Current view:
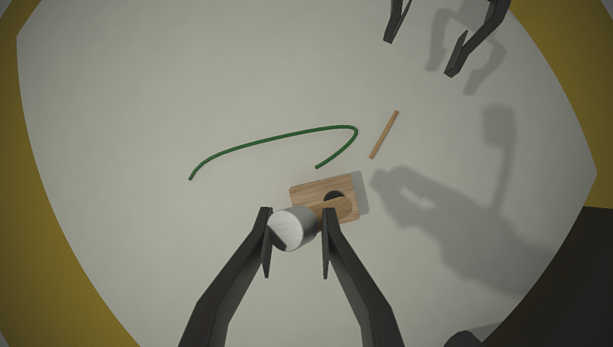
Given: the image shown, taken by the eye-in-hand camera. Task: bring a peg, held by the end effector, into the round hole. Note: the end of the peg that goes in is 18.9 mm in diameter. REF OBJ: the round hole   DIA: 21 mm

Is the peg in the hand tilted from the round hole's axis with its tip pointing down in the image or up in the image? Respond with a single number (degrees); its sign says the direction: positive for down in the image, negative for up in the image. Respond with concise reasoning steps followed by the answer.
Tip at (342, 207)
50 mm back along its center line: (318, 217)
If it were straight, that would be at (352, 215)
The difference has a component of 2.6 px down in the image
At about 1.43 px/mm, that's 2.6 / 1.43 = 1.8 mm
Its rear end leans asin(1.8 / 50) = 2° that way, so its tip points up in the image
So: -2
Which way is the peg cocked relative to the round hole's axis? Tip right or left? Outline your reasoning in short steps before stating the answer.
Tip at (342, 207)
50 mm back along its center line: (318, 217)
If it were straight, that would be at (352, 215)
The difference has a component of 32.6 px left
At about 1.44 px/mm, that's 32.6 / 1.44 = 22.6 mm
Its rear end leans asin(22.6 / 50) = 27° that way, so its tip points right
So: right
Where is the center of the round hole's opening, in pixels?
(334, 201)
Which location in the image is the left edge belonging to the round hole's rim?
(325, 201)
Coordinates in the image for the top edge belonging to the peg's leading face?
(342, 197)
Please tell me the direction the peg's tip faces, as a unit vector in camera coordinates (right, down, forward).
[0.46, -0.02, 0.89]
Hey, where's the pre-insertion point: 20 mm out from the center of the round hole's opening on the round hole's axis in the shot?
(336, 203)
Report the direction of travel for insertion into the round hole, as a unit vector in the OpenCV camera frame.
[0.00, 0.02, 1.00]
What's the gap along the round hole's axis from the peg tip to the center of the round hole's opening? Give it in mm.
Hard to tell when looking along the axis: roughly 57 to 87 mm. A look from the side would settle it.
